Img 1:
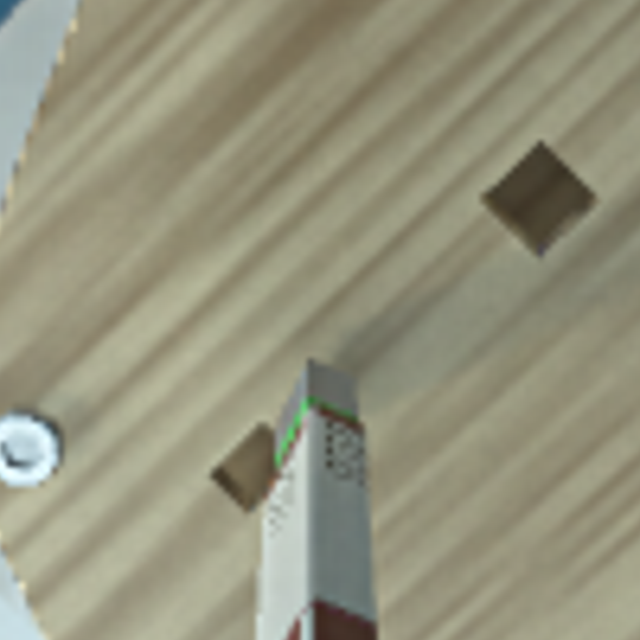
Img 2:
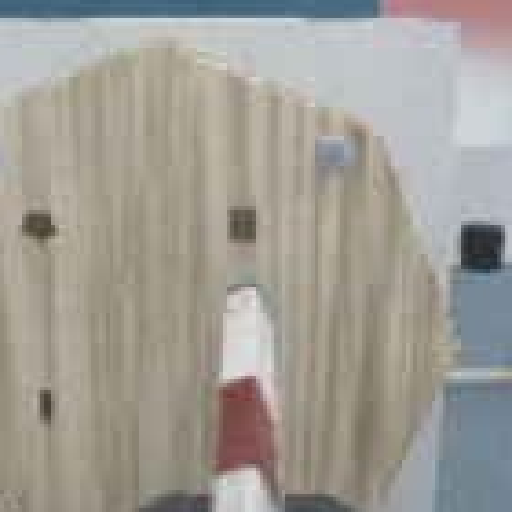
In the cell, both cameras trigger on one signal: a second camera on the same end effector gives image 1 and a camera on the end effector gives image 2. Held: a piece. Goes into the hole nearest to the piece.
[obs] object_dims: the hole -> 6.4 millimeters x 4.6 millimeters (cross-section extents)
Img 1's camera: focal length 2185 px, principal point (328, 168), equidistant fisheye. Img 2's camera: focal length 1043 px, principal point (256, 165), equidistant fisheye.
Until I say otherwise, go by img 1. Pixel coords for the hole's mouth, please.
(256, 468)
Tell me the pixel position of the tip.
(316, 398)
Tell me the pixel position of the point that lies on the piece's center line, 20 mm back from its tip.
(315, 491)
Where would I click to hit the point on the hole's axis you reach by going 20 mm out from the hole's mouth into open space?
(225, 563)
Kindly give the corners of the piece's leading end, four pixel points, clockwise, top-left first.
(308, 356), (355, 376), (323, 441), (277, 420)
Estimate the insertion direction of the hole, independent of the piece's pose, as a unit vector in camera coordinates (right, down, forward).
[0.08, -0.20, 0.98]
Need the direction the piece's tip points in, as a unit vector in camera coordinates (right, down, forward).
[0.00, -0.21, 0.98]
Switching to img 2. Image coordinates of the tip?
(249, 278)
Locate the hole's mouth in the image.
(243, 228)
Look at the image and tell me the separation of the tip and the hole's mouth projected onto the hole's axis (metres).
0.0014
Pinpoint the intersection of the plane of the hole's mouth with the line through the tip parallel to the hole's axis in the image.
(249, 275)
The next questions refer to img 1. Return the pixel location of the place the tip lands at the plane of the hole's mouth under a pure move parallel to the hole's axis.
(317, 393)
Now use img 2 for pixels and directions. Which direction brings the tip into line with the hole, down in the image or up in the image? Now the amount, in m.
0.0079 m up
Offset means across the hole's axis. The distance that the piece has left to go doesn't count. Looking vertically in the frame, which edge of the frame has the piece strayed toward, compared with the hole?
The bottom edge
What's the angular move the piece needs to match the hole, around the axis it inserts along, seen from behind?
20 degrees clockwise
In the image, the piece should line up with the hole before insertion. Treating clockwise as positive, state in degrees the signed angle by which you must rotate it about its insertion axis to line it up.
+20°
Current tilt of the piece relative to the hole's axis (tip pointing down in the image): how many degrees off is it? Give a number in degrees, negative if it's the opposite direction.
-3
